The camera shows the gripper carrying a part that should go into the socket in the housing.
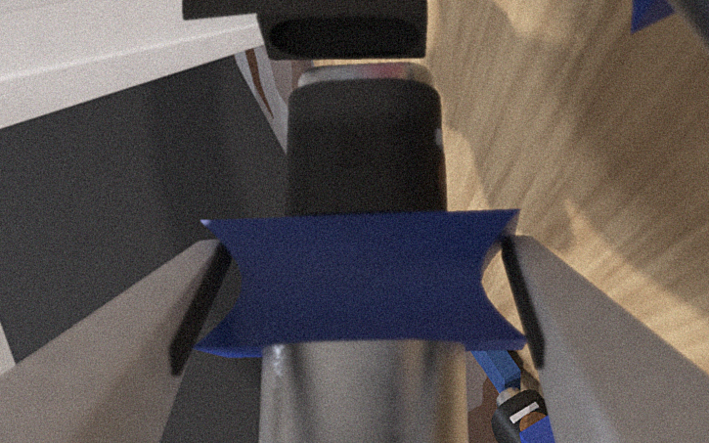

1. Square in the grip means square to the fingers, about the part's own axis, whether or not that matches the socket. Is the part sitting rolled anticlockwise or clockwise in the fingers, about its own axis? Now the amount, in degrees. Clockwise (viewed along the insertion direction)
5 deg anticlockwise
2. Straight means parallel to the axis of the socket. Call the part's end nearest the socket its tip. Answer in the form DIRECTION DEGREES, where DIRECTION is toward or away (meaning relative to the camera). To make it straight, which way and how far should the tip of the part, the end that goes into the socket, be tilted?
away 4
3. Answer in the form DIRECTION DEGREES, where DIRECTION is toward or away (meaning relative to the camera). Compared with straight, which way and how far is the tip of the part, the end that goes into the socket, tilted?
toward 4
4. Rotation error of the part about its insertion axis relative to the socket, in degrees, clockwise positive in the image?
-5
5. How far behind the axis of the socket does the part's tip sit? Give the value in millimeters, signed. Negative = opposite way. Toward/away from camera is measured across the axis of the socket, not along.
5
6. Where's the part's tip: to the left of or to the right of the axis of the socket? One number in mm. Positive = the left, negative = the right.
-4
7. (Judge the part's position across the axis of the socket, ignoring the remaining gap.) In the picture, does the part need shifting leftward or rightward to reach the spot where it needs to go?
It needs shifting leftward.
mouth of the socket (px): (344, 37)
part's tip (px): (366, 75)
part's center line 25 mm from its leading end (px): (366, 193)
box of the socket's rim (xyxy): [268, 16, 419, 57]
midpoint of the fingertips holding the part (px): (366, 246)
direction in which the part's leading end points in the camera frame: [-0.02, -0.95, 0.32]
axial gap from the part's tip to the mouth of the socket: 6 mm
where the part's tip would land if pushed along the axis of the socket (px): (366, 49)
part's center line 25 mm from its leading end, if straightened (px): (366, 190)
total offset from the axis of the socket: 6 mm
